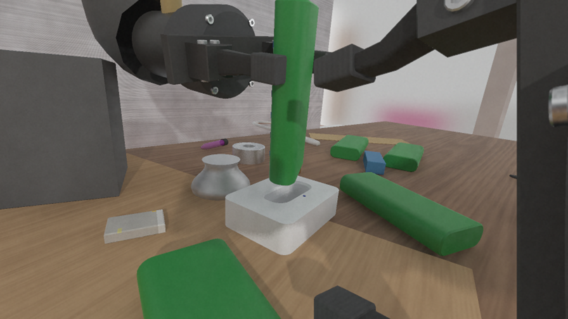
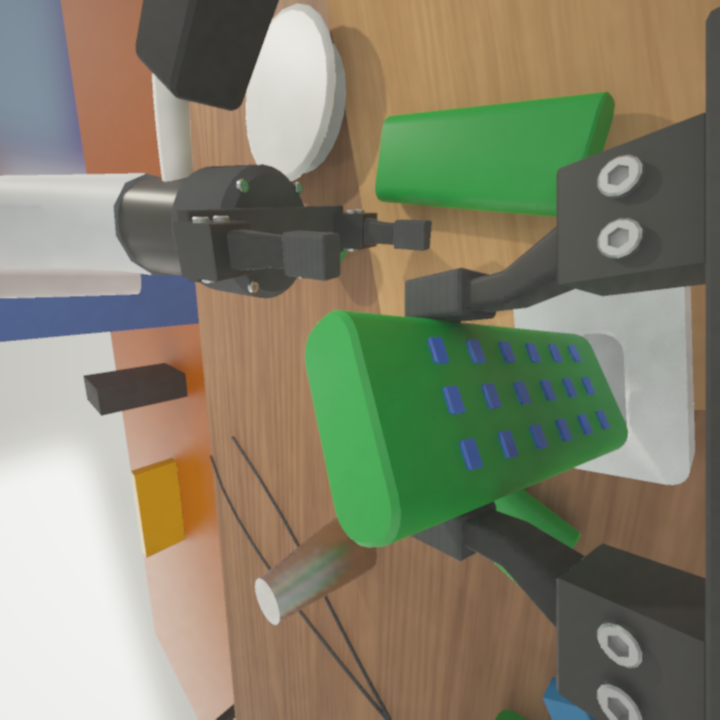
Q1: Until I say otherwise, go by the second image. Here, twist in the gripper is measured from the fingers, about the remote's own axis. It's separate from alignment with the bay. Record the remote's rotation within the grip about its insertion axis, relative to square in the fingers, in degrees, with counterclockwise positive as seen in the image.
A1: +22°

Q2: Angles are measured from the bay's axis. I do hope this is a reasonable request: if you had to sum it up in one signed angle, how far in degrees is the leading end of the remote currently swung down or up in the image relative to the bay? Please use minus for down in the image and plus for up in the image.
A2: -8°

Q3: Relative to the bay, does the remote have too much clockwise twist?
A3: No.

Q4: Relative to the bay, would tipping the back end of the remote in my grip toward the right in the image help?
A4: Yes

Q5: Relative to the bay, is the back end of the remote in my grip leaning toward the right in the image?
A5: No

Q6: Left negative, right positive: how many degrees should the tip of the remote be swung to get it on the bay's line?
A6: -7°

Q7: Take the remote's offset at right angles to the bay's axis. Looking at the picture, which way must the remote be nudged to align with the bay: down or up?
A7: Down

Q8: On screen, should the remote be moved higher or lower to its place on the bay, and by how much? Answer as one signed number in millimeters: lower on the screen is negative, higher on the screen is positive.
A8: -2.7 mm

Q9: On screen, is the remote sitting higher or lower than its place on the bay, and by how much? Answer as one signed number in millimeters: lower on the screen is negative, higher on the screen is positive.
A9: +2.7 mm
